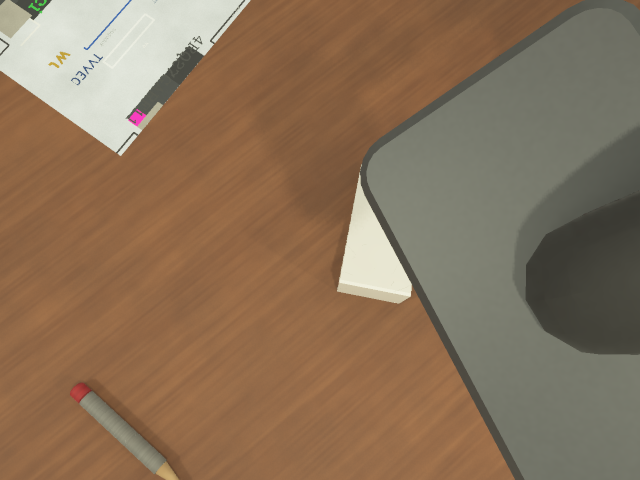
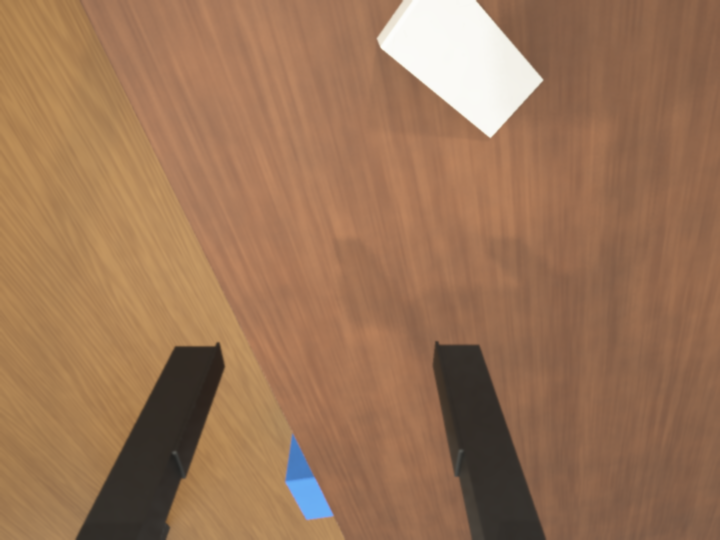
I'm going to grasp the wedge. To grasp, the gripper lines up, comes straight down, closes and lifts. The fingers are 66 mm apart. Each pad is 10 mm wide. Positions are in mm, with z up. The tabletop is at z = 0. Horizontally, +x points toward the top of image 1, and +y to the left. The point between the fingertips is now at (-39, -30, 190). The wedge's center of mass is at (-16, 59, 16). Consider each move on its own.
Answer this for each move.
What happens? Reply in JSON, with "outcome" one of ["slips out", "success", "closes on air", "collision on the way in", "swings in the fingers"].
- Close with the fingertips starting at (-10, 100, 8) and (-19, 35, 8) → {"outcome": "success"}
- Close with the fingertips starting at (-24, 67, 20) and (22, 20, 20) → {"outcome": "collision on the way in"}
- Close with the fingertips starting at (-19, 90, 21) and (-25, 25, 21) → {"outcome": "success"}
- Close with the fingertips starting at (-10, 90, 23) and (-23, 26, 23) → {"outcome": "success"}
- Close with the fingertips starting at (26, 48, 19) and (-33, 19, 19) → {"outcome": "slips out"}
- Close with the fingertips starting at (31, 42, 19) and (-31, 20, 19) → {"outcome": "slips out"}
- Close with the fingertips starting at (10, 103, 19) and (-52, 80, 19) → {"outcome": "slips out"}
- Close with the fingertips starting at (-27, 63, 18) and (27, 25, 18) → {"outcome": "collision on the way in"}
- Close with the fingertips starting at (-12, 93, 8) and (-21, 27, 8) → {"outcome": "success"}
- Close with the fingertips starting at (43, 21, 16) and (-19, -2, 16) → {"outcome": "closes on air"}
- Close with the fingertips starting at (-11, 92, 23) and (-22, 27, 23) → {"outcome": "success"}
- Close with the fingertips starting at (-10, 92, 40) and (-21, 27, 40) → {"outcome": "closes on air"}
